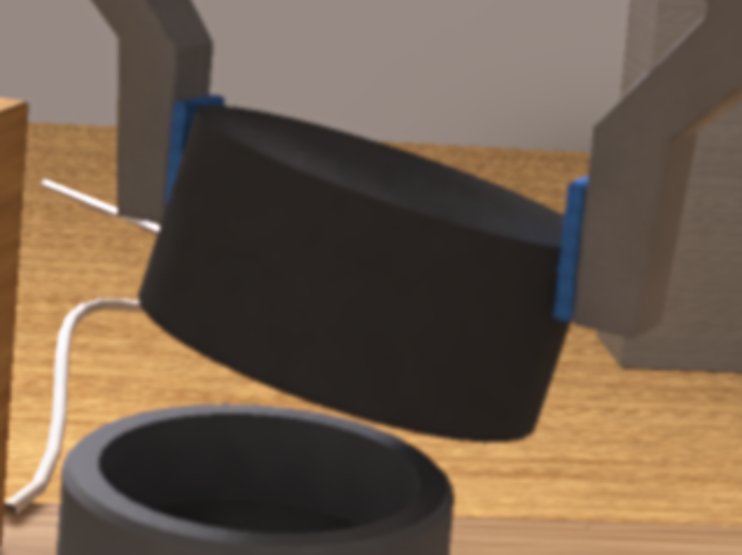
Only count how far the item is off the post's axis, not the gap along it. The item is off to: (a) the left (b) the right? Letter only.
b

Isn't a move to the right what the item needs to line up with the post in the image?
No

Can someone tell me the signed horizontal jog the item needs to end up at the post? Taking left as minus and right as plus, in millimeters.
-8.6 mm

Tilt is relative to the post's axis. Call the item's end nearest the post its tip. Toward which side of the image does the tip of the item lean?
Left

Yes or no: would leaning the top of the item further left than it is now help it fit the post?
yes

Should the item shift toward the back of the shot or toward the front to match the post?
Toward the front

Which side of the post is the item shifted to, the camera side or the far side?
The far side, 6.7 mm.

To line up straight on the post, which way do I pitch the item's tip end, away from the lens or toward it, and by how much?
Away from the lens, 5°
